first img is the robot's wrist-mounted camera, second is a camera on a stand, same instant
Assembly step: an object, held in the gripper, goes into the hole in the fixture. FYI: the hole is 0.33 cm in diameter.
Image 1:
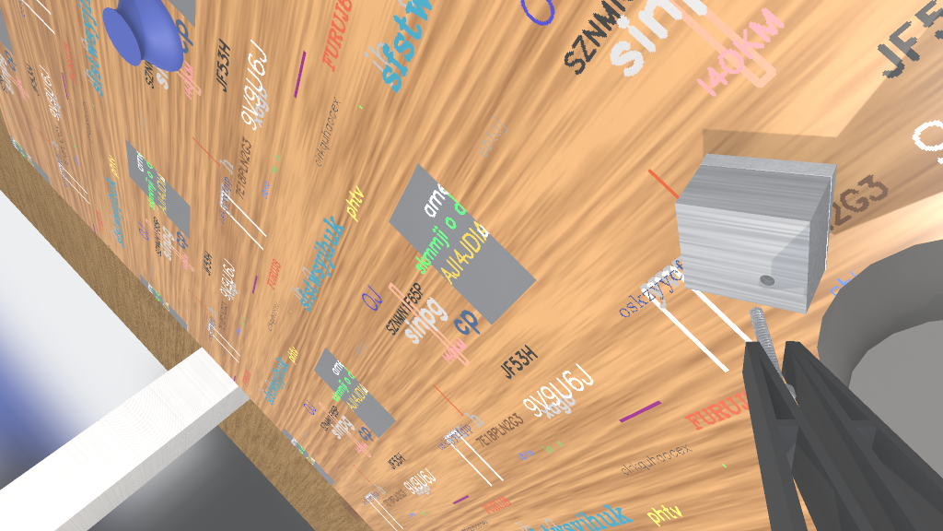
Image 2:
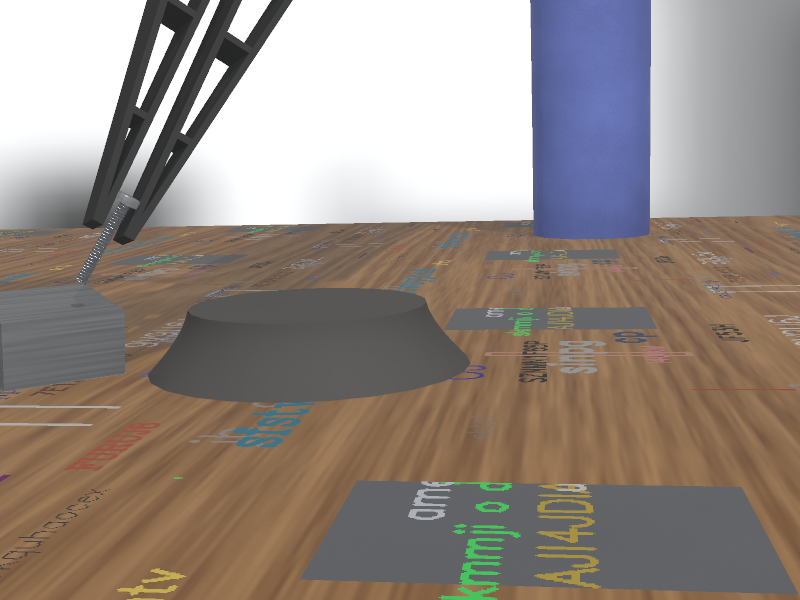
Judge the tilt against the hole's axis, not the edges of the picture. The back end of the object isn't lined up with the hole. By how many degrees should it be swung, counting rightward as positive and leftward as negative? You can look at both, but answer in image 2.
-29.7°

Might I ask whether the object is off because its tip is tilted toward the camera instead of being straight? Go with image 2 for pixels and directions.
Yes

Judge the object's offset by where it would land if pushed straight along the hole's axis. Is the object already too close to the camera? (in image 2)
Yes

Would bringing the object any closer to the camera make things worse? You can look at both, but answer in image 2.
Yes

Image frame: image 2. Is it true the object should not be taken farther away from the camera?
No

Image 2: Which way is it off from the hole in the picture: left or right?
Right

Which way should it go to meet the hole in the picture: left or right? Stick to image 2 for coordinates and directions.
Left

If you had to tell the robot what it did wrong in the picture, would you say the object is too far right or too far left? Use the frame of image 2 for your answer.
I'd say it's too far right.
